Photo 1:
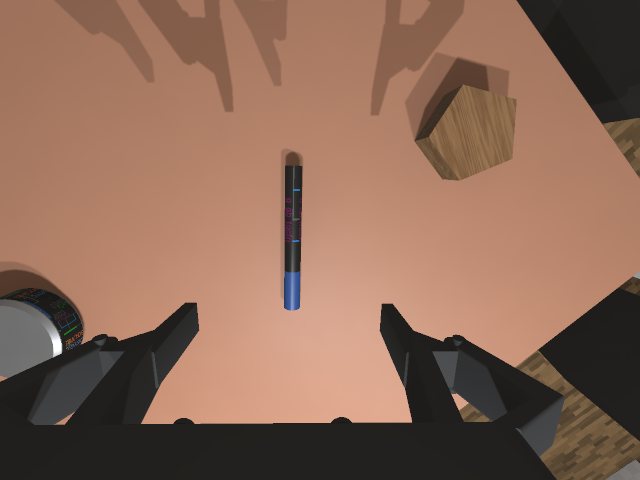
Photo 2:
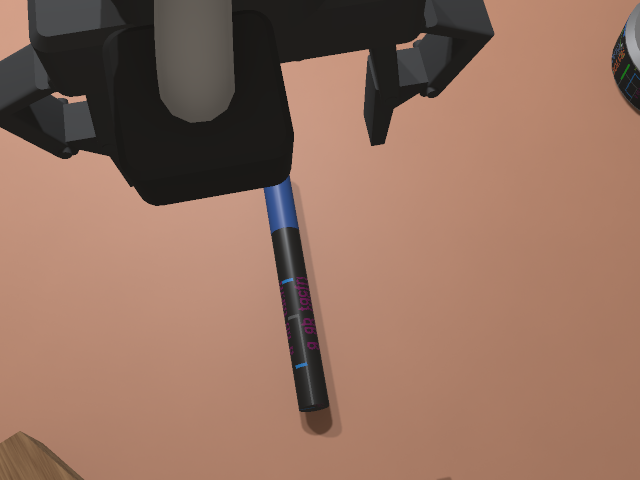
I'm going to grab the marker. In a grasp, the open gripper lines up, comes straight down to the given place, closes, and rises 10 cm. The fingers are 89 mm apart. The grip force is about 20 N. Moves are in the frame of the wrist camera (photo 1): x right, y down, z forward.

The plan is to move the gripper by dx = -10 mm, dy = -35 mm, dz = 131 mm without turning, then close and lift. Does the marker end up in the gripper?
No.

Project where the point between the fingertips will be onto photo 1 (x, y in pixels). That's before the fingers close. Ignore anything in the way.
[293, 242]

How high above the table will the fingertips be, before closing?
14 mm

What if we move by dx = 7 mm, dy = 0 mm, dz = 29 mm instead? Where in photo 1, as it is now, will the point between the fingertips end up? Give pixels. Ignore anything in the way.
[306, 304]

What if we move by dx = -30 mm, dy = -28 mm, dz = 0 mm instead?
[229, 259]

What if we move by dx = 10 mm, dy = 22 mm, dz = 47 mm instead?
[313, 331]

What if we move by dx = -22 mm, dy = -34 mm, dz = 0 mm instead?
[245, 246]

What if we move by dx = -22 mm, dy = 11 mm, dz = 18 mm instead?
[253, 329]

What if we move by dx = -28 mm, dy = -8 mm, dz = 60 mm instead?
[258, 282]

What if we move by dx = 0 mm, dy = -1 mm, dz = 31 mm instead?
[295, 301]

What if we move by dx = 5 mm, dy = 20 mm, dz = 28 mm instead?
[303, 337]
